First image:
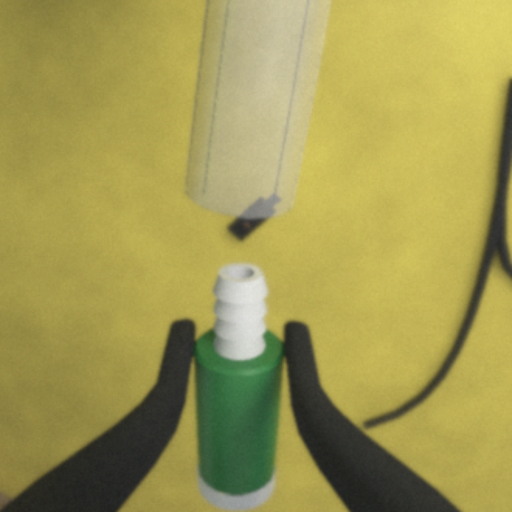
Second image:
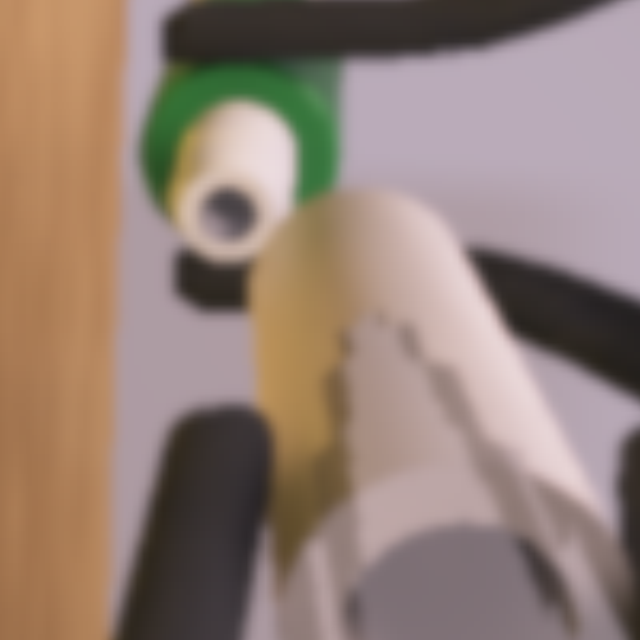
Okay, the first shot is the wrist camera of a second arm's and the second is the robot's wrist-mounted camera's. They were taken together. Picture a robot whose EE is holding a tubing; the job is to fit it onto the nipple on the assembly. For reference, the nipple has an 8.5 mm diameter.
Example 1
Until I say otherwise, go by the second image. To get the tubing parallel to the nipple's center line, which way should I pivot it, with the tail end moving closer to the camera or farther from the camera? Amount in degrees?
8.0° farther
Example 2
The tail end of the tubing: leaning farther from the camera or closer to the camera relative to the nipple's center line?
closer
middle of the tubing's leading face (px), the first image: x=238, y=196
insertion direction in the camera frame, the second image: [-0.02, -0.33, 0.94]
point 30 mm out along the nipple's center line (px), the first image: x=242, y=69
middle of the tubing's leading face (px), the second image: x=358, y=294
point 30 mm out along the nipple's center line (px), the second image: x=194, y=391
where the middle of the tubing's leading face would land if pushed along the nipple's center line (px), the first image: x=237, y=301
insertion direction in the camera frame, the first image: [0.00, 0.90, 0.44]
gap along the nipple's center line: 15 mm
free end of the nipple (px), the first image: x=240, y=272
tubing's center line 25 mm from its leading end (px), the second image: x=392, y=409
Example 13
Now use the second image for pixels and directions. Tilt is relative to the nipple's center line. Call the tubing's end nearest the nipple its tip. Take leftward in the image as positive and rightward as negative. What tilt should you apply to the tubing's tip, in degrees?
-3.3°
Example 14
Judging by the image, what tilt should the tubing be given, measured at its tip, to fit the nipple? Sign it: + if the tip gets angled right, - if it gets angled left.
3.3°
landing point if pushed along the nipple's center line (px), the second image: x=359, y=216
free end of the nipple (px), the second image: x=227, y=215
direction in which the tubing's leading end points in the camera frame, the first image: [-0.13, 0.85, 0.51]
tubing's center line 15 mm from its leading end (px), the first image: x=256, y=77
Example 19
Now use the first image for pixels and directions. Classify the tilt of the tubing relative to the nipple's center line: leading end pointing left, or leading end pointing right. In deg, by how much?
7.5° left
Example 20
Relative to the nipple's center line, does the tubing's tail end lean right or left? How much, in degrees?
7.5° right
